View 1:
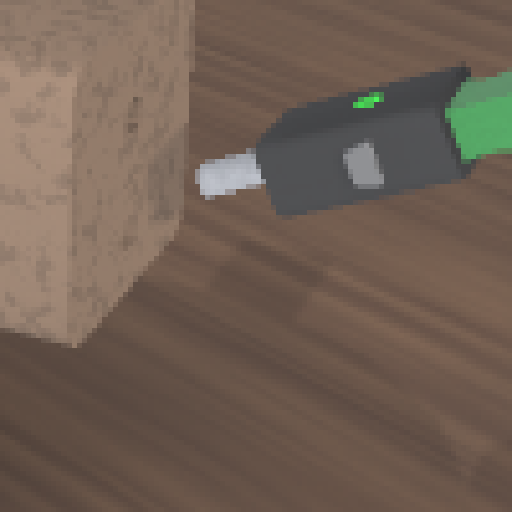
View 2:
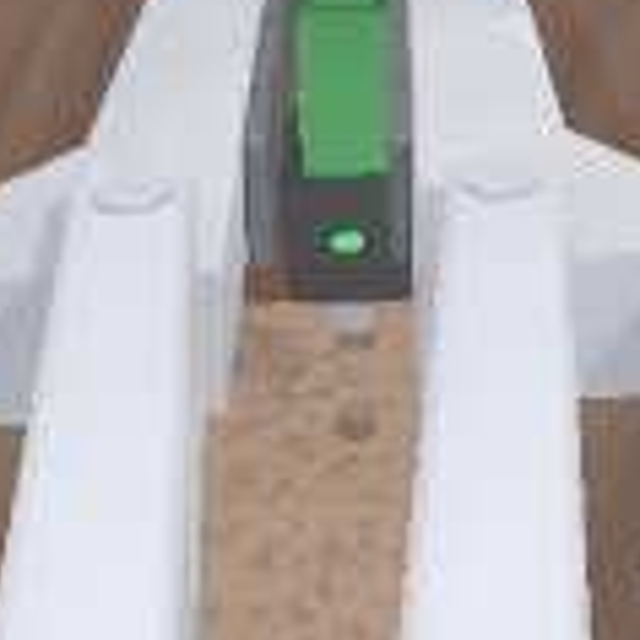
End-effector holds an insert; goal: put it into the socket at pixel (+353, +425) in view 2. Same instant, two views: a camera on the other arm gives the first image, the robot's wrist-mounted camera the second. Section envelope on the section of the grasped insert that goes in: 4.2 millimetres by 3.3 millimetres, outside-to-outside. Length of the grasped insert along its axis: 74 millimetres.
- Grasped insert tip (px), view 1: (206, 181)
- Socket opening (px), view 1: (133, 118)
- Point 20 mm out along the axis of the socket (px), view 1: (312, 153)
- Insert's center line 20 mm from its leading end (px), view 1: (377, 141)
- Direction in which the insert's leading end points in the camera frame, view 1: [-0.79, 0.22, 0.57]
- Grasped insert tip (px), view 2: (352, 315)
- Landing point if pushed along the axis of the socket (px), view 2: (354, 388)
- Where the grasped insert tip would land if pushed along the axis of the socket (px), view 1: (132, 166)
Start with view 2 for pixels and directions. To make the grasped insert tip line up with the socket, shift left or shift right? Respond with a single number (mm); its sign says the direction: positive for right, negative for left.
-0.1
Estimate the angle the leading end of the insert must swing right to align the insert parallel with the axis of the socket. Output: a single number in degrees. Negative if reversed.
0
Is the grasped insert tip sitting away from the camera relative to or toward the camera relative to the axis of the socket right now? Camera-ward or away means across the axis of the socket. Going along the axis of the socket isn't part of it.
Away
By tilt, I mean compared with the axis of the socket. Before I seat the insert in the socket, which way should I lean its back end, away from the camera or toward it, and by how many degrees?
Away from the camera, by 26 degrees.
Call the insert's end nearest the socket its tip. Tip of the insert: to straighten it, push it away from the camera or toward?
Toward
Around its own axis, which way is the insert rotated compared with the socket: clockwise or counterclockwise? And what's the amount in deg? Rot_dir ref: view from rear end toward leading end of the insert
Can't tell exactly from this view: probably between 15° clockwise and 20° counterclockwise. I'd look again from closer, or from another side.
